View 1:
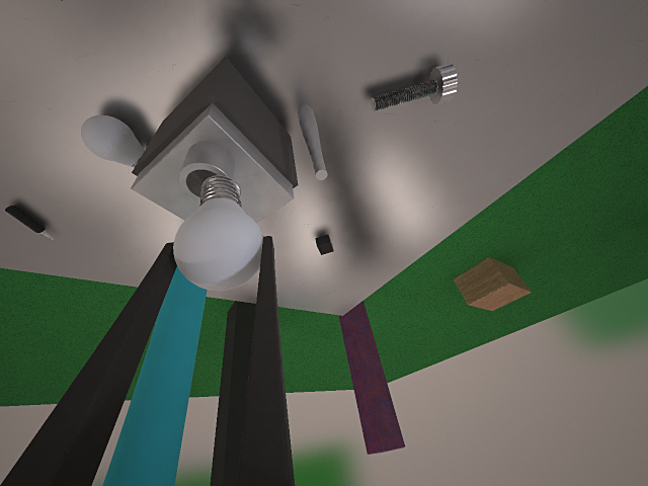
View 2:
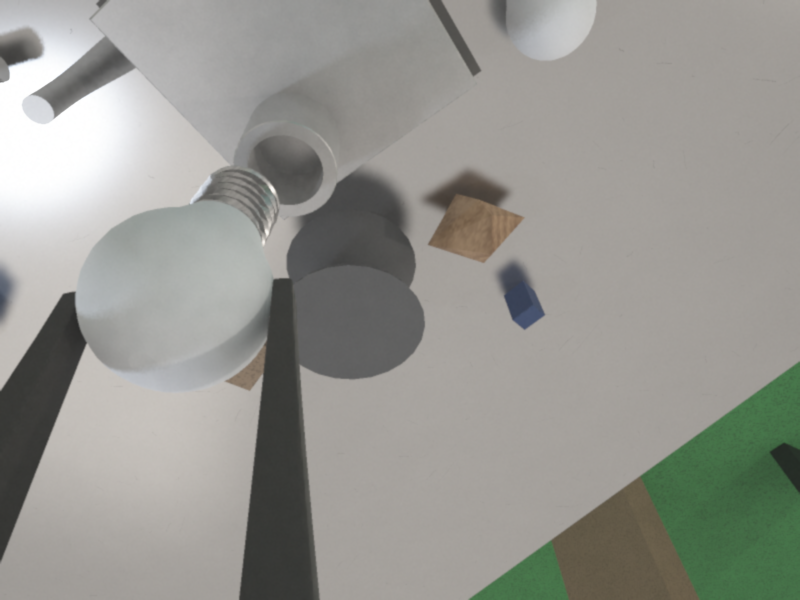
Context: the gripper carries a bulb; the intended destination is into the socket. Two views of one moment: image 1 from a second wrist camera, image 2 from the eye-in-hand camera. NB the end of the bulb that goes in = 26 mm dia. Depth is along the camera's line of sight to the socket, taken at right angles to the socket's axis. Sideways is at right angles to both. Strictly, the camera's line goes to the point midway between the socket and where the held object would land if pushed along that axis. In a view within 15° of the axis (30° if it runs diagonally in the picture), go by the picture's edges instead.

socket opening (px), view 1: [206, 185]
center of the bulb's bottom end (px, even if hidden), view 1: [221, 190]
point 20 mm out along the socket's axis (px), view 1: [201, 202]
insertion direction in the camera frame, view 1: [-0.15, -0.76, 0.64]
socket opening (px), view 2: [285, 171]
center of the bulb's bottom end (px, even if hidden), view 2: [243, 199]
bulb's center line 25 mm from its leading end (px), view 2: [219, 237]
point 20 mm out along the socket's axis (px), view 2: [279, 197]
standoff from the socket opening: 12.7 mm
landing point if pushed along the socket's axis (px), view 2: [249, 182]
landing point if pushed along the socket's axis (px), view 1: [223, 179]
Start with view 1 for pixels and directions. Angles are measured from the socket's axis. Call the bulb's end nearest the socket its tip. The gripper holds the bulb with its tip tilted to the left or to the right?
The tip is tilted to the left.
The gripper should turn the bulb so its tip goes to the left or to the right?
So the tip goes to the right.
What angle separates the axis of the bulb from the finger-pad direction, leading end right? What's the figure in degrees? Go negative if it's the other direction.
-9
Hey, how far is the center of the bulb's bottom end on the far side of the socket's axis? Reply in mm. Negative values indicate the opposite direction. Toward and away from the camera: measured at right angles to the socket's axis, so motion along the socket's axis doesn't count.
-9.3
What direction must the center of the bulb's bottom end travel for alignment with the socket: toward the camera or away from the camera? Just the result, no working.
away
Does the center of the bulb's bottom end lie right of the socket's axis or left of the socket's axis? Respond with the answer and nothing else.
right
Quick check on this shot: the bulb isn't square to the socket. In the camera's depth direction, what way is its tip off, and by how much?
Away from the camera, 3°
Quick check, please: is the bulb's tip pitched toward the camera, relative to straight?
No
